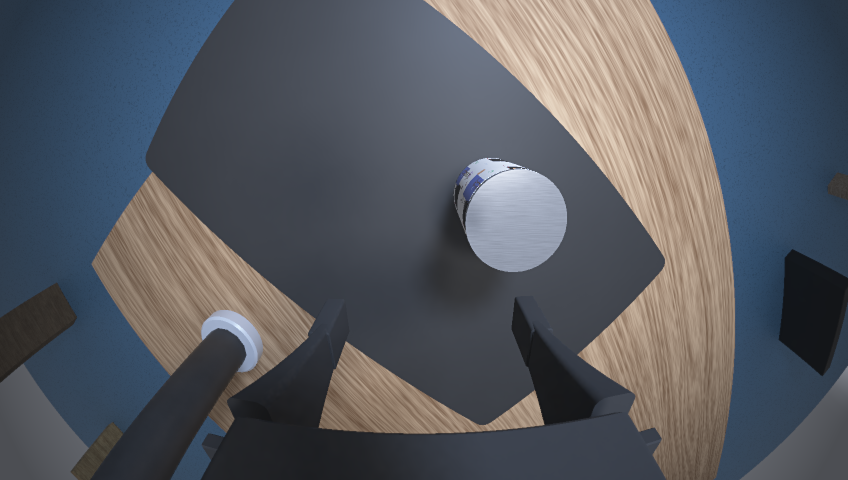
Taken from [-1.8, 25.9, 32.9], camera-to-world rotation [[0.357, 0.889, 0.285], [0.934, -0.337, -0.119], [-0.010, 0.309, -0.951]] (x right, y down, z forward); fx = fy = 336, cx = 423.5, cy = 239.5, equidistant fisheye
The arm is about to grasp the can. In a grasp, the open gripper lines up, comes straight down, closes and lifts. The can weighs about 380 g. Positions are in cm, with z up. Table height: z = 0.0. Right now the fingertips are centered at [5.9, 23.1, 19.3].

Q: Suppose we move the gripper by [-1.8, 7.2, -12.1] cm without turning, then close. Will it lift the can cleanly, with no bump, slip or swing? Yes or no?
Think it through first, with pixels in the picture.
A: Open fingertips: [456, 186] and [552, 187]
Their height above the table: 7.1 cm
Way in: clear.
The fingers overlap it by 3.9 cm from their tips.
Width at the pads: 6.9 cm
Once gripped, the pads press on it about 15° from head-on.
Weight: about 380 g
Center of mass: [501, 205], 1.9 cm horizontally from the middle of where it's gripped
The pads can hold that.
Answer: Yes
